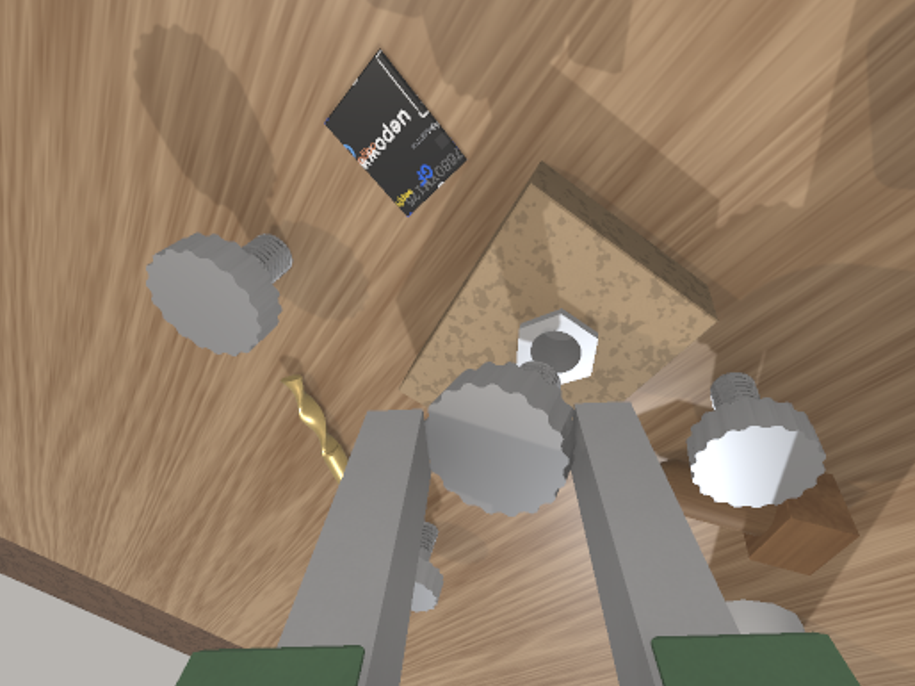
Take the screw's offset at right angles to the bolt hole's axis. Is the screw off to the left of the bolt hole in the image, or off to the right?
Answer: It's off to the left.
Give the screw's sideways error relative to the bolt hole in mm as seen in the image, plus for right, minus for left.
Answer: -4.0 mm
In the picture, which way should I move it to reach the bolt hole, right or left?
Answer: right
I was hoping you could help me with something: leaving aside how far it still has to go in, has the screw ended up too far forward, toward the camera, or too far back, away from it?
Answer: back
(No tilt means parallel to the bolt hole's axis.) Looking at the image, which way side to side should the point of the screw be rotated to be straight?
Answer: Left
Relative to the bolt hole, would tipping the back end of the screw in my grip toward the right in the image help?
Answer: Yes
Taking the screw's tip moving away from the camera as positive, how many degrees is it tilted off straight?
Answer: 11°
